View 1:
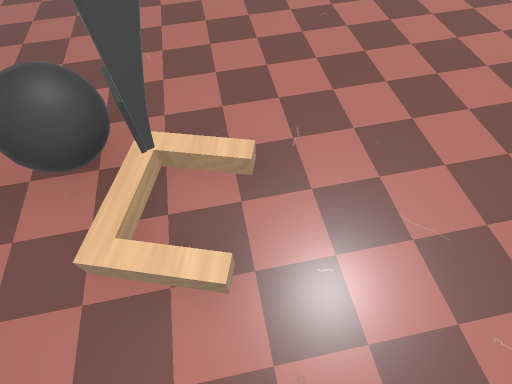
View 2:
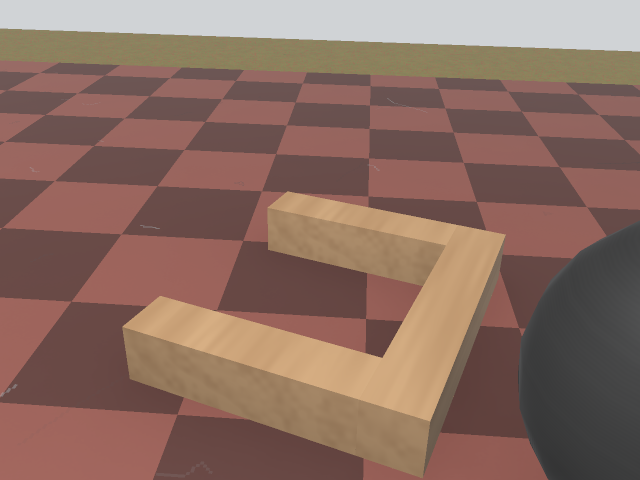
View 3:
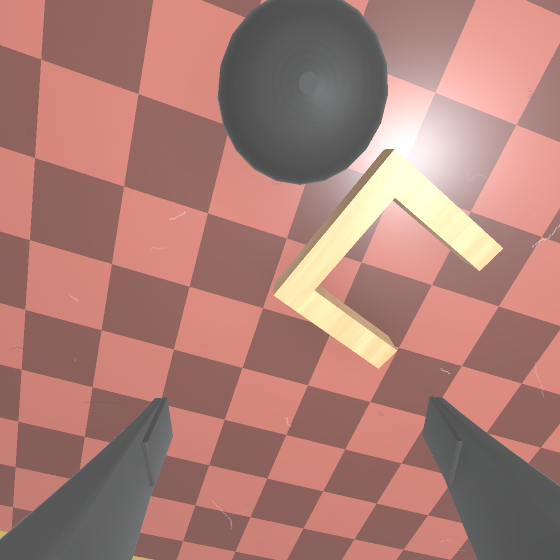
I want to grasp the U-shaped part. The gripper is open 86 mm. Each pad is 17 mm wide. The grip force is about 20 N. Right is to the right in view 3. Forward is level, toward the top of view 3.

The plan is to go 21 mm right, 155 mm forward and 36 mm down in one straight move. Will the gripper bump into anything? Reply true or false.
false
